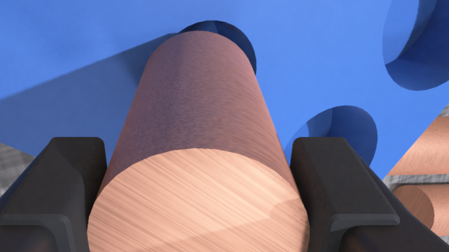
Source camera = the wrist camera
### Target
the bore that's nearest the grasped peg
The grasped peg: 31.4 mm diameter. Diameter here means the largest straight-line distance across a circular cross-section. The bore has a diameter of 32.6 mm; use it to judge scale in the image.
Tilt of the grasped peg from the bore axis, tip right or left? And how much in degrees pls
20.8° right
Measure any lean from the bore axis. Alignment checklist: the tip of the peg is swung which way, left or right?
right
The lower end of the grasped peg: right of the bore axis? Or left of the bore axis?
left
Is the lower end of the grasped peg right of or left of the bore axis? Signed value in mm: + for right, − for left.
-5.6
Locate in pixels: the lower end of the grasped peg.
(198, 87)
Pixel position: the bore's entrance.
(207, 76)
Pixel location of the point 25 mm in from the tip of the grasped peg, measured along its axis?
(198, 127)
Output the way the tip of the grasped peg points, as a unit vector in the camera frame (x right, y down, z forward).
[0.00, -0.48, 0.88]
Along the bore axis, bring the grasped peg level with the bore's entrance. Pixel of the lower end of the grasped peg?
(189, 79)
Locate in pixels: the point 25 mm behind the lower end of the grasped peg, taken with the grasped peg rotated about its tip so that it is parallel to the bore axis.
(237, 124)
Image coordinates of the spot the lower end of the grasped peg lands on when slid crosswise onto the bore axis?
(217, 84)
